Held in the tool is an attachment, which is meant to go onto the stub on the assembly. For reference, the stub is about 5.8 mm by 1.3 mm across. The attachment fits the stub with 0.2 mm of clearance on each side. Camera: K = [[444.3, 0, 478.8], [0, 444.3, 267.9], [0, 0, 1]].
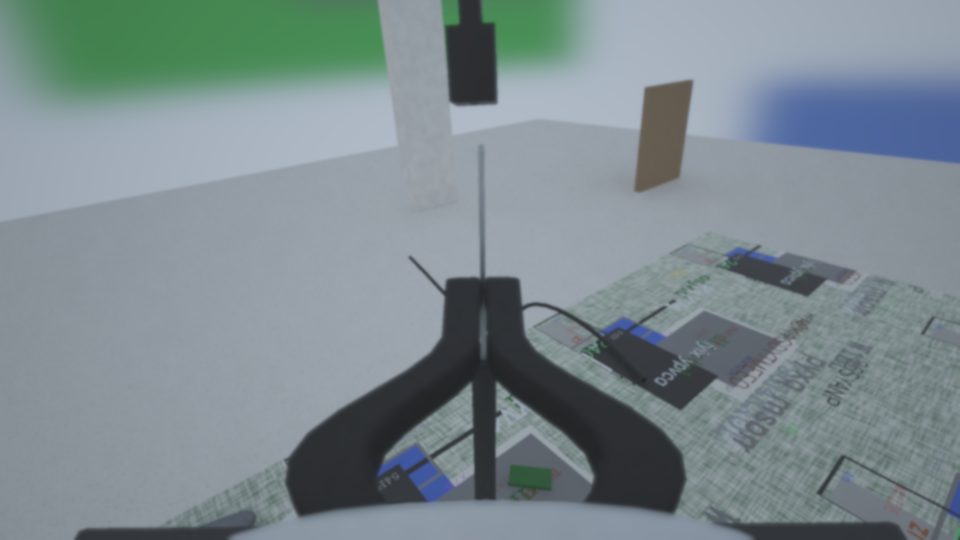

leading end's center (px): (475, 103)
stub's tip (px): (481, 146)
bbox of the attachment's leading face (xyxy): [448, 100, 498, 106]
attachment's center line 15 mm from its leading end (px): (471, 24)
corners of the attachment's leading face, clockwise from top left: (448, 102), (497, 100), (498, 104), (456, 106)
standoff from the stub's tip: 8.1 mm
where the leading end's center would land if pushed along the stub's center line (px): (475, 143)

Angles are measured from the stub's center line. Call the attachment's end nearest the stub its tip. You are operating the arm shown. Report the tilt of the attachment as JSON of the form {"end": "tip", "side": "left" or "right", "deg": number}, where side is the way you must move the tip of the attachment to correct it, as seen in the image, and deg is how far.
{"end": "tip", "side": "left", "deg": 2}

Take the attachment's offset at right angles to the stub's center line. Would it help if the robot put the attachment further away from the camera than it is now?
No

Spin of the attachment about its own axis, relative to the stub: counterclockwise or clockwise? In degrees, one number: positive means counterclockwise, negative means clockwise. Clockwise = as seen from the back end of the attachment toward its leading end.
-3

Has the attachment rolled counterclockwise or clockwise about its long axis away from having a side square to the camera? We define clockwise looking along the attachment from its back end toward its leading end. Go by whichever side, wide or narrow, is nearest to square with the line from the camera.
clockwise

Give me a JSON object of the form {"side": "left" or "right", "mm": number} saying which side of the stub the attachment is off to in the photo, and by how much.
{"side": "left", "mm": 1.1}

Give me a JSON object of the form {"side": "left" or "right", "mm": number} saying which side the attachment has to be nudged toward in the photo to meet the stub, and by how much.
{"side": "right", "mm": 1.1}

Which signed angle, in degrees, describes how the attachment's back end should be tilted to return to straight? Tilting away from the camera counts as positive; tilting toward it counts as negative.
-9°

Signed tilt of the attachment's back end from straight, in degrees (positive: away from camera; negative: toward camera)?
+9°
